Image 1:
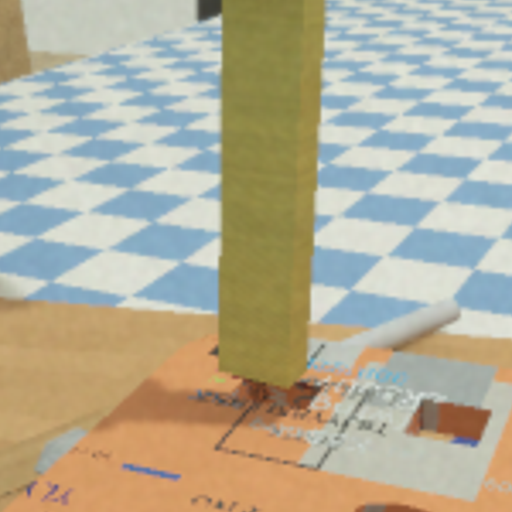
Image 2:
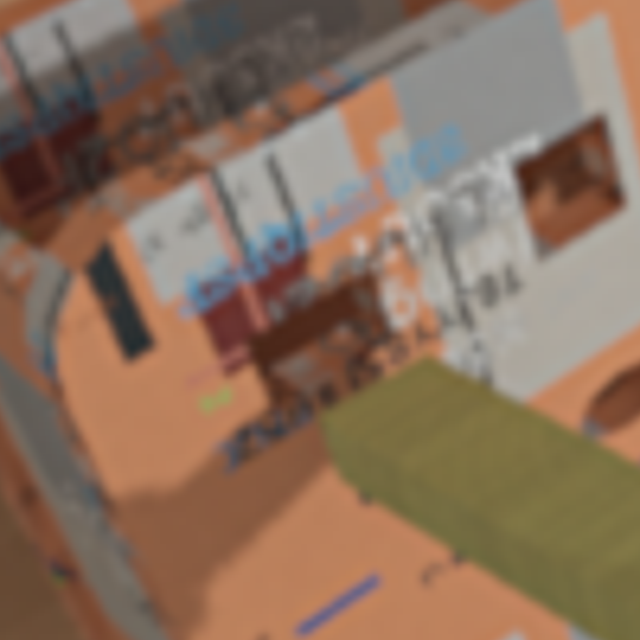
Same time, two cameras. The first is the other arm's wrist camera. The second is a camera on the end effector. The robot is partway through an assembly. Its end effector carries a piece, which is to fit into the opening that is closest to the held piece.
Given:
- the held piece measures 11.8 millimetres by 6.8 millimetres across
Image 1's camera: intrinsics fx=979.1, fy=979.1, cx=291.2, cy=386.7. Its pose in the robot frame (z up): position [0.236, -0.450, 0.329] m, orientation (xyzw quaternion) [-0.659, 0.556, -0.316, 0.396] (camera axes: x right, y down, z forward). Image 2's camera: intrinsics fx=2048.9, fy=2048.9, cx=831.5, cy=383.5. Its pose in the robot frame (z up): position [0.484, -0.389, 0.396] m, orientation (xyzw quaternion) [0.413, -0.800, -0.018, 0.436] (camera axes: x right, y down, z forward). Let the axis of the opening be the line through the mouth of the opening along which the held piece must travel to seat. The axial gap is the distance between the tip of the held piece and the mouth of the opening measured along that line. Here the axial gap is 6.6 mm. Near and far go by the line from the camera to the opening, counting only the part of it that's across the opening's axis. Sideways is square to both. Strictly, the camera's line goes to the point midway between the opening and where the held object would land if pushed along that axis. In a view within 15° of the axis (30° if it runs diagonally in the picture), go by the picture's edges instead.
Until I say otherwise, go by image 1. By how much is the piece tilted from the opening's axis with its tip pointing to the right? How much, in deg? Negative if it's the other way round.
-4
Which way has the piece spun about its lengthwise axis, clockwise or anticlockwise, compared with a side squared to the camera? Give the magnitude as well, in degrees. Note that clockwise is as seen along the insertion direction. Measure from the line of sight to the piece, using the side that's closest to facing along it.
27 degrees clockwise
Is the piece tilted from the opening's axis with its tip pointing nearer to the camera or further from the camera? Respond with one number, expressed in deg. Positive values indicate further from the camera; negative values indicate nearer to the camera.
-3
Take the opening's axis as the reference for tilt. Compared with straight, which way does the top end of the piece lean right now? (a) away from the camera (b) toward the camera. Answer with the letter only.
a
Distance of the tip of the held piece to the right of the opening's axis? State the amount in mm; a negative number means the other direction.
-2.1
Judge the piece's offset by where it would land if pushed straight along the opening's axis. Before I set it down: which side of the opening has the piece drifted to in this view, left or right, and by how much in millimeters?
Left, 2.1 millimeters
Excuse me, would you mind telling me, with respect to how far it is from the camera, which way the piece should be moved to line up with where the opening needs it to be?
Farther from the camera
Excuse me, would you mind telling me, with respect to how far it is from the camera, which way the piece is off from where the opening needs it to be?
Too near the camera
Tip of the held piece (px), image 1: (262, 371)
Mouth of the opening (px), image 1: (276, 391)
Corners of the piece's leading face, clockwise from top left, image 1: (218, 371), (239, 355), (307, 371), (287, 388)
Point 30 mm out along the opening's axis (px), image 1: (270, 212)
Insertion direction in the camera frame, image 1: [0.02, 0.87, 0.49]
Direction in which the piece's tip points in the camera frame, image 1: [-0.04, 0.90, 0.43]
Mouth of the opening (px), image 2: (322, 339)
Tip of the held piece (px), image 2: (384, 416)
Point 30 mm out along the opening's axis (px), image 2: (522, 482)
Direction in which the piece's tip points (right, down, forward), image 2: [-0.69, -0.31, 0.65]
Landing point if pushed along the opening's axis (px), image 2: (344, 387)
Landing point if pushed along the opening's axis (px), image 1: (264, 408)
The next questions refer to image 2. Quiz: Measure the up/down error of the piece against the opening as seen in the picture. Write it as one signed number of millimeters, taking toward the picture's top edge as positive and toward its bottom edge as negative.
-2.3 mm
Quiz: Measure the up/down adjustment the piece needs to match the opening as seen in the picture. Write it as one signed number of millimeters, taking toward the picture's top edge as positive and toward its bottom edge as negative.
+2.3 mm
